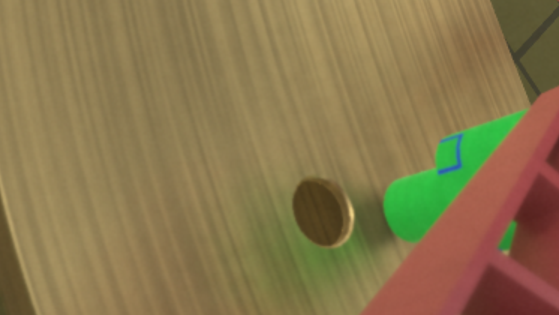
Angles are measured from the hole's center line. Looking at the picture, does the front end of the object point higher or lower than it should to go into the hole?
higher

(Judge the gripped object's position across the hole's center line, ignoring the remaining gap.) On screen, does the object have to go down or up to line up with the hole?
Up

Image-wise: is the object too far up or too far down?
Too far down

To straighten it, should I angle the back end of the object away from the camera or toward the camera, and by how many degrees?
Toward the camera, 4 degrees

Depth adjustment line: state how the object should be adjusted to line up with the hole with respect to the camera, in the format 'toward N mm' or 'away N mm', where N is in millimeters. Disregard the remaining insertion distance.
toward 13 mm

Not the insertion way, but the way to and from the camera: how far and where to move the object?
13 mm closer to the camera
